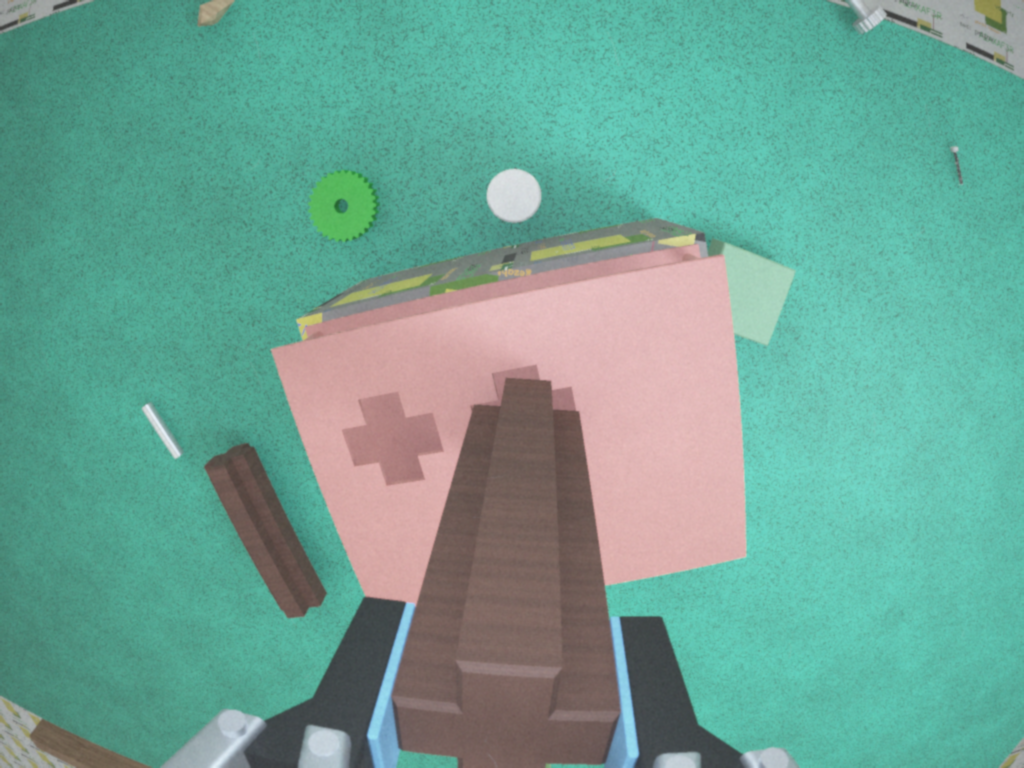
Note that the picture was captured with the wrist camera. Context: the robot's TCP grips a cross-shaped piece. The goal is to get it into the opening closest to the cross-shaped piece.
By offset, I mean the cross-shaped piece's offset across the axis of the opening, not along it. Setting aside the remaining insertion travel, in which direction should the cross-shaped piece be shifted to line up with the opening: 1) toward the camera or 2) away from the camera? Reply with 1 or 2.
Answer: 1
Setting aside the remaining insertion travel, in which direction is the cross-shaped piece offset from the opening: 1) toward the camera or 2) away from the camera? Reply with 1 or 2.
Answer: 2
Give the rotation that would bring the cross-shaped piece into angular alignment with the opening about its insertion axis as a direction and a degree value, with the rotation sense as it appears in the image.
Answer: anticlockwise 15 deg
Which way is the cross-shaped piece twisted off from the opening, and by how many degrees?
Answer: Clockwise, 15°
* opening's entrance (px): (525, 416)
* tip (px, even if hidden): (525, 426)
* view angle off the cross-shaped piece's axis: 24°
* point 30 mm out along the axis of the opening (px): (522, 452)
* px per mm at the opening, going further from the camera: 2.4
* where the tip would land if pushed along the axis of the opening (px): (525, 419)
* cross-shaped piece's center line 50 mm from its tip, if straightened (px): (520, 496)
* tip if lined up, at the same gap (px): (524, 423)
